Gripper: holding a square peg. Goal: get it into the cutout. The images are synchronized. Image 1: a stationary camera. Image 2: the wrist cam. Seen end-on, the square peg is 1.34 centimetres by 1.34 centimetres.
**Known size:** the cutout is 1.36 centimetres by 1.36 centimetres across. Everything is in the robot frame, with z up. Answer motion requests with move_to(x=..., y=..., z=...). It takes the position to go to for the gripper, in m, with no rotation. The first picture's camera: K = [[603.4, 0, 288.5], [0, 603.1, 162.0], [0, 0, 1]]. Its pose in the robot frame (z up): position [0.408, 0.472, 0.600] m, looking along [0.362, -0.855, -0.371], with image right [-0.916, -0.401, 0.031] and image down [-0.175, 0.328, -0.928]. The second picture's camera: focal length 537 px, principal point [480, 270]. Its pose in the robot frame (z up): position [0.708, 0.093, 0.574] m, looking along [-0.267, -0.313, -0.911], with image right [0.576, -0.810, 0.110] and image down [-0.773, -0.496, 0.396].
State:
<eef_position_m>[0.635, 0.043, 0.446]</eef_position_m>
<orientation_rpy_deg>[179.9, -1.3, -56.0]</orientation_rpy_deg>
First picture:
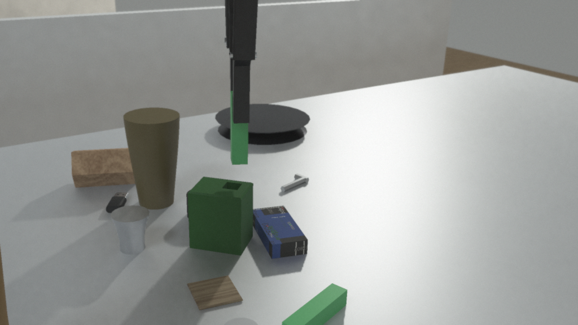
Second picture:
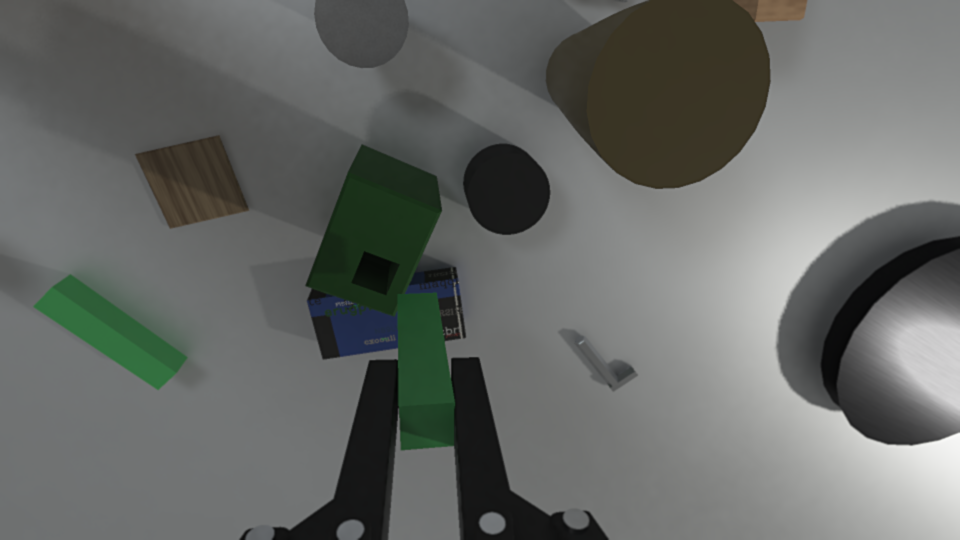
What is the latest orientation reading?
[179.9, -1.3, -56.0]

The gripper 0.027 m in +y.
move_to(x=0.635, y=0.070, z=0.446)
